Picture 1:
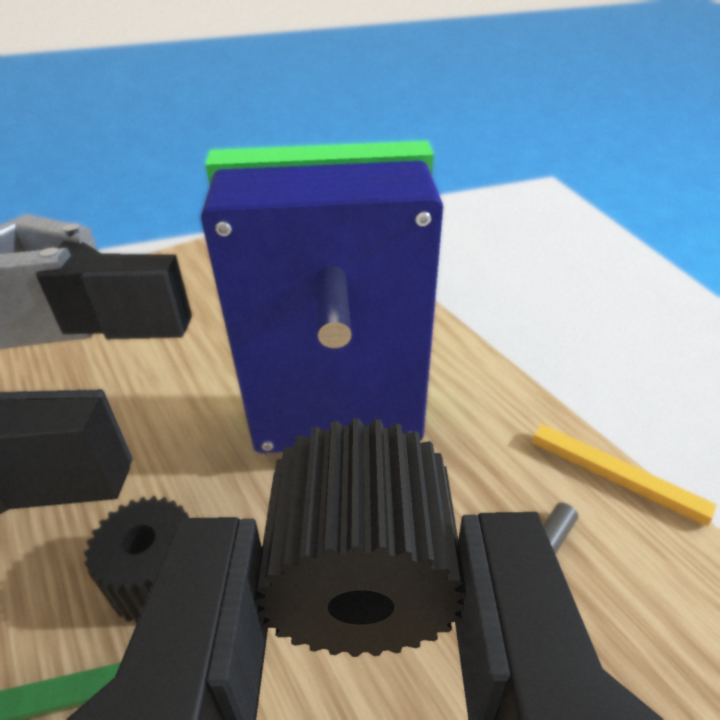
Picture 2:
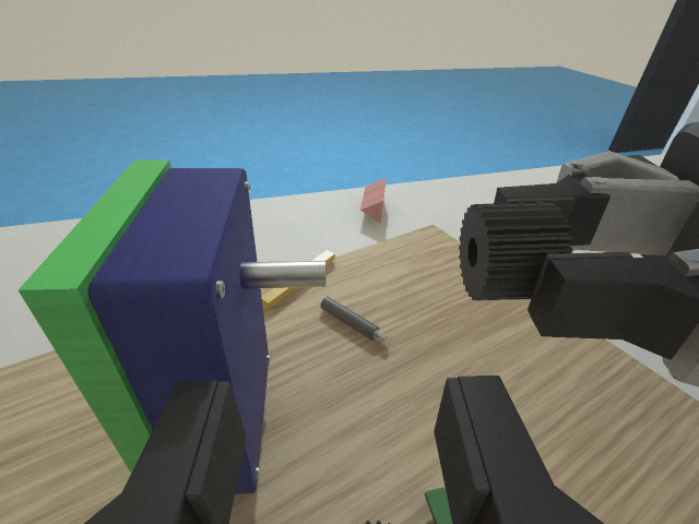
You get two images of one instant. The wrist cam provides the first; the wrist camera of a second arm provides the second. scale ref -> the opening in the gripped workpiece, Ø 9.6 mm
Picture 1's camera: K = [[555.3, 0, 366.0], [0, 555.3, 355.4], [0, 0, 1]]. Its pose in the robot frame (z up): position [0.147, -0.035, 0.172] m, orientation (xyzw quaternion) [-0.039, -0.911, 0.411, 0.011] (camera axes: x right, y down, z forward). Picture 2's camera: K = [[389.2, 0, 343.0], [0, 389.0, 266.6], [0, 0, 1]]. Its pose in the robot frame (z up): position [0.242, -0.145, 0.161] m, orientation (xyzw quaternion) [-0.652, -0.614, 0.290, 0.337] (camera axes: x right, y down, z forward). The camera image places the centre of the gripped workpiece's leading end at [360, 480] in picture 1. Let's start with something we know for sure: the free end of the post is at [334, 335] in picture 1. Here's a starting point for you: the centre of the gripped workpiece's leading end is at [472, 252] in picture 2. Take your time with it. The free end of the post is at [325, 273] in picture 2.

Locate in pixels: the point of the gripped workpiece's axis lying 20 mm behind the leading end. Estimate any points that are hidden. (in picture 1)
[360, 588]

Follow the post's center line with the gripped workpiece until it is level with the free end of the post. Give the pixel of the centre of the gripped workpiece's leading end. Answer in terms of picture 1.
[346, 318]

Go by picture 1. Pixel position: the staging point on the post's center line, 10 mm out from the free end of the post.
[336, 362]

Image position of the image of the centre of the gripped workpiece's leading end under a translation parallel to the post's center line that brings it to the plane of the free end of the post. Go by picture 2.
[324, 254]

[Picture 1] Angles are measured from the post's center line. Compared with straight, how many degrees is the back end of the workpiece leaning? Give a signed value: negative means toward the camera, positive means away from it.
-4°

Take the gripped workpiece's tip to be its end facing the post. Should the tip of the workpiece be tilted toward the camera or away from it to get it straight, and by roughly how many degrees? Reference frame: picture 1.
Toward the camera, 4°

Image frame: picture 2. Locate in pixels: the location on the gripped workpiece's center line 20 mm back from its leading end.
[535, 250]

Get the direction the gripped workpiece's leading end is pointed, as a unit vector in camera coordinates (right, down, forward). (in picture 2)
[-1.00, 0.03, 0.01]

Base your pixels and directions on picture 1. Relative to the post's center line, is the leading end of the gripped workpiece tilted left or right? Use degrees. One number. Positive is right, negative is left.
4

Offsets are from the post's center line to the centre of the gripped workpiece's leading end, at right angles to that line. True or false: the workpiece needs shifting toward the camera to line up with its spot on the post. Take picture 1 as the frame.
False

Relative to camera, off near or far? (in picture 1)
Near

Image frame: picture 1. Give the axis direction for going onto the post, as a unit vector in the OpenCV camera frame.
[-0.08, -0.66, 0.75]

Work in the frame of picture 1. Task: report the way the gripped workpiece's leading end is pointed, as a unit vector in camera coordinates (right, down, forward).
[-0.01, -0.61, 0.79]

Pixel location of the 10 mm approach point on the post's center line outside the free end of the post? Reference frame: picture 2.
[357, 273]

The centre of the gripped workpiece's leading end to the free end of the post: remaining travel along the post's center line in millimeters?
46.9 mm
